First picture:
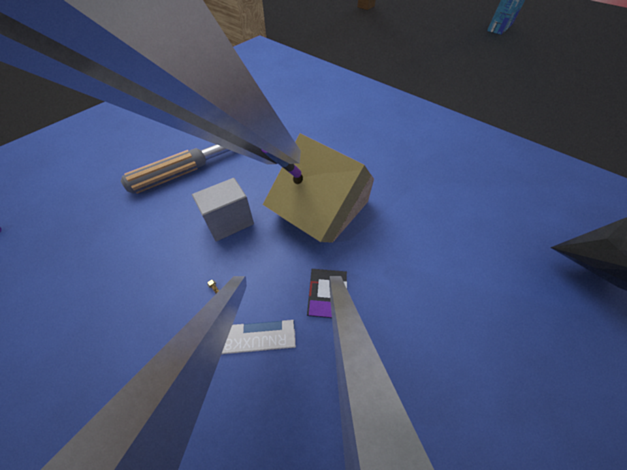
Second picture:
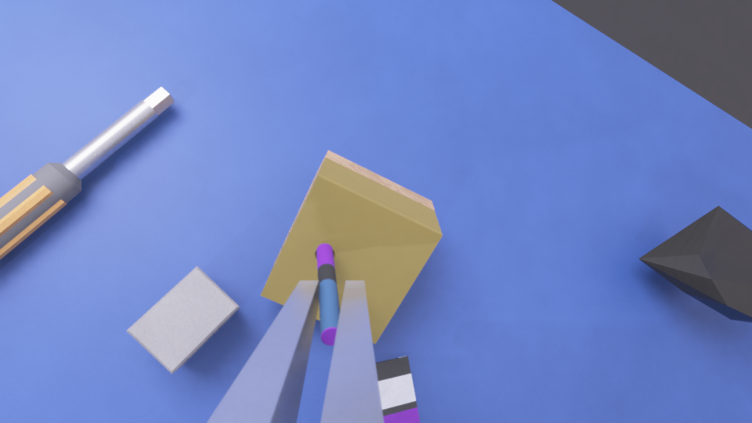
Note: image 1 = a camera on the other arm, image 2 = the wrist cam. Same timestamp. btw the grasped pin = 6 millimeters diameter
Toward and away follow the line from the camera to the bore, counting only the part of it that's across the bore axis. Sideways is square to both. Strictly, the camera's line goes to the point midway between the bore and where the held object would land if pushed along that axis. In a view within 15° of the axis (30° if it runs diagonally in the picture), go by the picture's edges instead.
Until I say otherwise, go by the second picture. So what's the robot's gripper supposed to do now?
Swing the grasped pin's back end 8 deg left, pivoting on its tip. Move the grasped pin 3.0 mm to the far side. Then slide it straight in.

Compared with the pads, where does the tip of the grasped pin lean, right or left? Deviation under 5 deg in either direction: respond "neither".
left

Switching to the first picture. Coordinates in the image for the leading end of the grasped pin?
(297, 173)

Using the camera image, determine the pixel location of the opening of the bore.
(297, 178)

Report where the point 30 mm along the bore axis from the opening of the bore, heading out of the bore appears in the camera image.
(276, 166)

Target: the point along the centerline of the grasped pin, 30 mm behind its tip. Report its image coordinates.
(281, 160)

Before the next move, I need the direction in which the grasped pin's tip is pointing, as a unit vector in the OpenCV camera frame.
[0.23, 0.03, 0.97]

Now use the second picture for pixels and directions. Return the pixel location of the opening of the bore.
(324, 254)

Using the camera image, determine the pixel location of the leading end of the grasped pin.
(324, 250)

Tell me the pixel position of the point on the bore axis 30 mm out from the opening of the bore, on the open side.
(314, 297)

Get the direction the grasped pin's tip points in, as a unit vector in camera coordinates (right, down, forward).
[-0.14, -0.37, 0.92]

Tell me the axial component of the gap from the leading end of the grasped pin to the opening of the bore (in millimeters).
2.4 mm

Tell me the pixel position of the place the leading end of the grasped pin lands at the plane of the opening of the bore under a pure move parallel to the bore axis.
(325, 247)

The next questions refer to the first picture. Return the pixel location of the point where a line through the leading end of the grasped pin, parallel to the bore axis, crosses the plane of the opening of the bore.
(298, 174)
